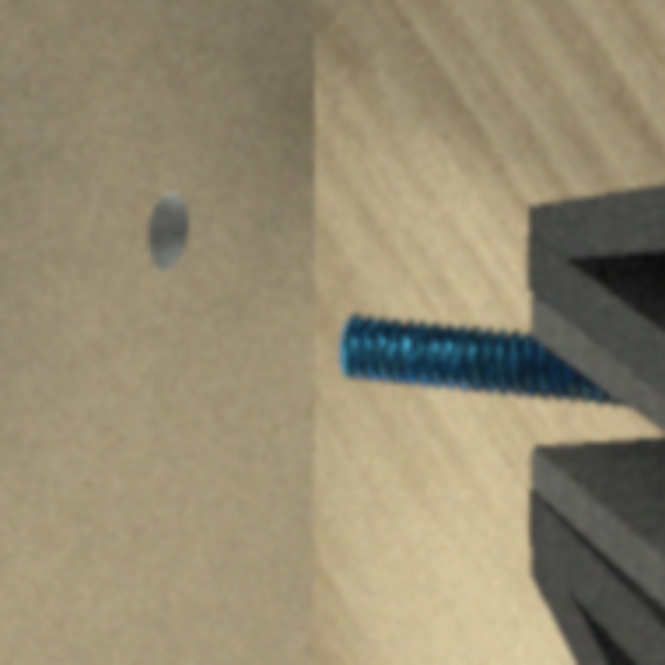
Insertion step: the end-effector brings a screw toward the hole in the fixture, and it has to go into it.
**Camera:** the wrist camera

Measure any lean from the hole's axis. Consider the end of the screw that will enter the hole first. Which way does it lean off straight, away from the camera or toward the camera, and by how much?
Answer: Toward the camera, 10°
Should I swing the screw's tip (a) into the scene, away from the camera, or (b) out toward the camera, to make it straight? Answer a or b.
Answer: a
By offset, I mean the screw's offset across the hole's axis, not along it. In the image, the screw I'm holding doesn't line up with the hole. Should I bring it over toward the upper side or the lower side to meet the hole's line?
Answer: upper
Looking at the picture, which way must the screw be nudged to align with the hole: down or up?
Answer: Up
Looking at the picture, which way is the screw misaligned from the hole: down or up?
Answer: Down
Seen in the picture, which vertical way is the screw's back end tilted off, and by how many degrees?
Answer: Up, 2°
